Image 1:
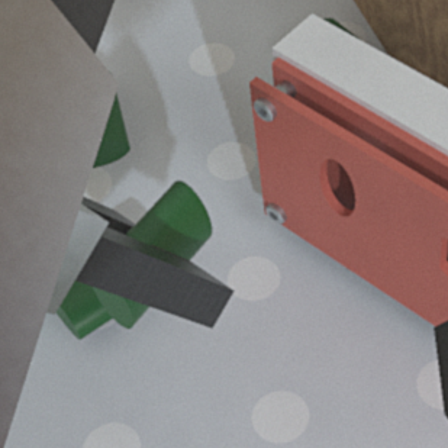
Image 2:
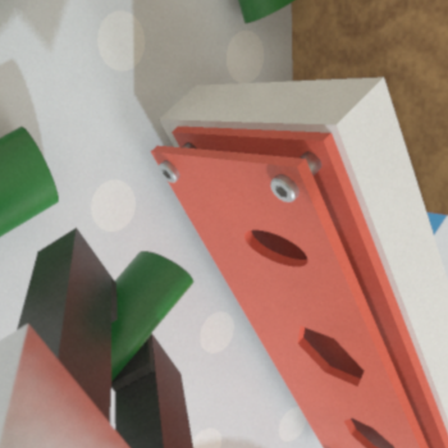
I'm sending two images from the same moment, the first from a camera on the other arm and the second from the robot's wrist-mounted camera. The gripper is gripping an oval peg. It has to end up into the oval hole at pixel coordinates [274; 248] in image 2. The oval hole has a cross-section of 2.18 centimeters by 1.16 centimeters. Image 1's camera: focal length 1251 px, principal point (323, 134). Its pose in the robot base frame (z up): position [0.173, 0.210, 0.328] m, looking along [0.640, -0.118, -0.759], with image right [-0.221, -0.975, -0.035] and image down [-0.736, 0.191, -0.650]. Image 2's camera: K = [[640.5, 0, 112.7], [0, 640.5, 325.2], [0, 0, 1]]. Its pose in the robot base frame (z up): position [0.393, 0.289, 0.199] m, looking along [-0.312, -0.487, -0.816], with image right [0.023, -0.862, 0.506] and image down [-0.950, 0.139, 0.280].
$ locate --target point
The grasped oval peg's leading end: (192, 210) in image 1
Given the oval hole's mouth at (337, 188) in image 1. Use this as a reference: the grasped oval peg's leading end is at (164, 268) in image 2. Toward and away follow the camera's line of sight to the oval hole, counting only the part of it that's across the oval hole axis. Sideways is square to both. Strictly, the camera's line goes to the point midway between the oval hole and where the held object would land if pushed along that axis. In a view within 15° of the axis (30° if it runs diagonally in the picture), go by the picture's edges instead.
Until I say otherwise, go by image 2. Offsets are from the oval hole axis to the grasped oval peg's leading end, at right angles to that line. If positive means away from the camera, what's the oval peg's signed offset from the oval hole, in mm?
-16 mm

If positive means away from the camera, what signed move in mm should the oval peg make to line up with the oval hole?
+16 mm

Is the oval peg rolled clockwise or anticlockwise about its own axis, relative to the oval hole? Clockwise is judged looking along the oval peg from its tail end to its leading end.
anticlockwise

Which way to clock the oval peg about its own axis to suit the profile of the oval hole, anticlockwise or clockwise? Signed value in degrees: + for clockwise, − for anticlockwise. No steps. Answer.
+8.5

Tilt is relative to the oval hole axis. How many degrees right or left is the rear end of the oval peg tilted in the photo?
4.8° right.

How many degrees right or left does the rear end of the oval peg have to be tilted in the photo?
4.8° left.

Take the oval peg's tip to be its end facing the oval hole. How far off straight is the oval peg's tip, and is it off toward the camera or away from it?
3.7°, toward the camera

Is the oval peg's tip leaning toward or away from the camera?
It's leaning toward the camera.

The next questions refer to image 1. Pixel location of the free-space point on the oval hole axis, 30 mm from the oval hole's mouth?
(258, 266)

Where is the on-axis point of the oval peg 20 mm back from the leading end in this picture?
(141, 267)

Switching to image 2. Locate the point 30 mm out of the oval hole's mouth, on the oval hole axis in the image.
(194, 330)

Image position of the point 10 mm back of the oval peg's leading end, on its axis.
(135, 302)

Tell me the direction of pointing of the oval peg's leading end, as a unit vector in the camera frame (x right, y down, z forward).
[0.64, -0.76, 0.14]

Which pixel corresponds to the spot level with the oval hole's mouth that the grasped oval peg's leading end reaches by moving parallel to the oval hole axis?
(251, 182)

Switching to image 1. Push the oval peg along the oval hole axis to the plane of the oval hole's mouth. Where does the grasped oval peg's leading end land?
(271, 138)
